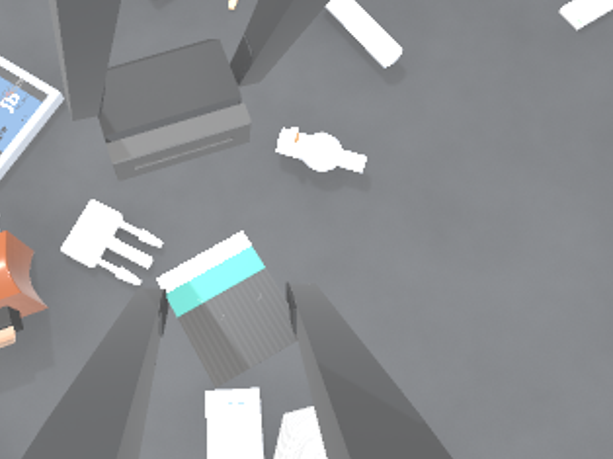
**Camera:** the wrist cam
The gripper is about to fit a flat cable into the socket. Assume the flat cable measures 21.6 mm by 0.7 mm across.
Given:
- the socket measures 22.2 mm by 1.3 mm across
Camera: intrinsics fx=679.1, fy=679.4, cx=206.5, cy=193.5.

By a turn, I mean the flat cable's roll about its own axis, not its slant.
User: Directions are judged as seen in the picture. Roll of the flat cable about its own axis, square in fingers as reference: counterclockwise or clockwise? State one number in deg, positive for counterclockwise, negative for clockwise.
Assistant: 6

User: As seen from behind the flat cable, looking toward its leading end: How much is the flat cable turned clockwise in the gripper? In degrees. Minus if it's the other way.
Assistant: -6

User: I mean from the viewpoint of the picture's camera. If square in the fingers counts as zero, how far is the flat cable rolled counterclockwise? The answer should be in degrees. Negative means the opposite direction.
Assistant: 6
